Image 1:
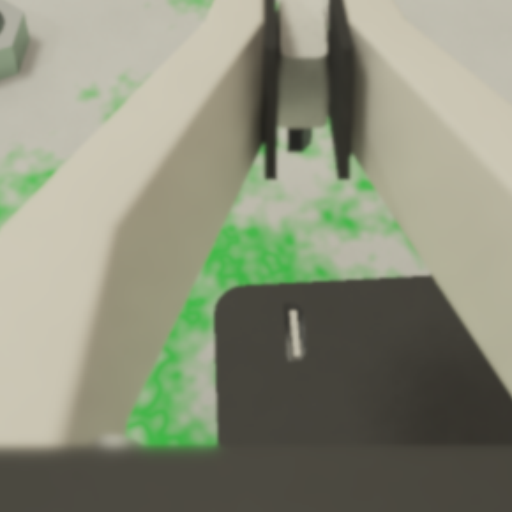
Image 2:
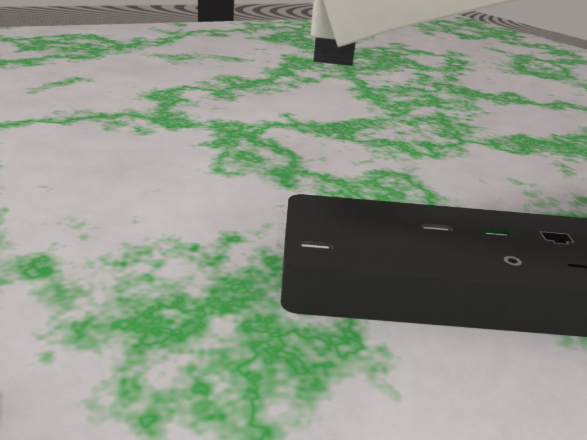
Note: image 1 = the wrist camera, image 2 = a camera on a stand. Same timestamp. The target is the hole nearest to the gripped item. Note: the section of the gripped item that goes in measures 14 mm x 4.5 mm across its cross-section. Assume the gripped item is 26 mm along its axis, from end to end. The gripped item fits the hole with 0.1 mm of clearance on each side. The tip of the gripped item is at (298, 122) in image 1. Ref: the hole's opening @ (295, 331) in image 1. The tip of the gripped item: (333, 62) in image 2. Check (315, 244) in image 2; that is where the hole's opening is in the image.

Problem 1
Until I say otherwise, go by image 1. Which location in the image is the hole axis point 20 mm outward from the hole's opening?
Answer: (297, 286)
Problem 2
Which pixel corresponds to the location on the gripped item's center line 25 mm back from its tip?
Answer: (302, 29)
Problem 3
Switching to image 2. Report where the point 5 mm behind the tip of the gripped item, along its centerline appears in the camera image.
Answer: (334, 48)
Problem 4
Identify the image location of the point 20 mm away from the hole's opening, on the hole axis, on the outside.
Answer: (320, 201)
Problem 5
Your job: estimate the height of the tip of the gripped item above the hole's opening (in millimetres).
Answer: 76.0 mm
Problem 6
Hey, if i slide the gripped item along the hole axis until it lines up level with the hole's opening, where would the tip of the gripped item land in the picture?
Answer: (312, 245)
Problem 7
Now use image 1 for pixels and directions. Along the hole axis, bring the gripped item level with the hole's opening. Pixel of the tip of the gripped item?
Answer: (289, 326)
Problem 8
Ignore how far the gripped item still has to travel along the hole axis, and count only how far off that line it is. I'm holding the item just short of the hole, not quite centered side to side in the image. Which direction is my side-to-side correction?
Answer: Rightward.
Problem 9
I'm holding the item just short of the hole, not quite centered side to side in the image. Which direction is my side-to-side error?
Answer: Leftward.
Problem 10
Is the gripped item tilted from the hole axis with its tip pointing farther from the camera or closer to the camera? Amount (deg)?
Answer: 0°
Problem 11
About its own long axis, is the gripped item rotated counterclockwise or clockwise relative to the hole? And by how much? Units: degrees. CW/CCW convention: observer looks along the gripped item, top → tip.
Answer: Clockwise, 3°
